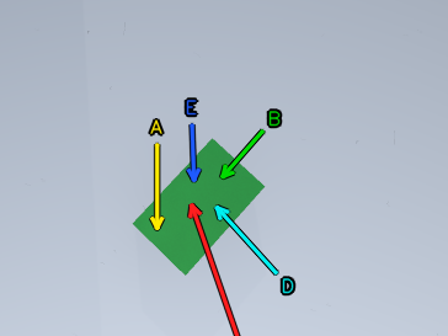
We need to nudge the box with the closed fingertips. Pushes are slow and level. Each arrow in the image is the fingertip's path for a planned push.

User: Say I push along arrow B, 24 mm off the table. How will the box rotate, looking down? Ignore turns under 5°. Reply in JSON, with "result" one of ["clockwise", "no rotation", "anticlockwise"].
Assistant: {"result": "no rotation"}
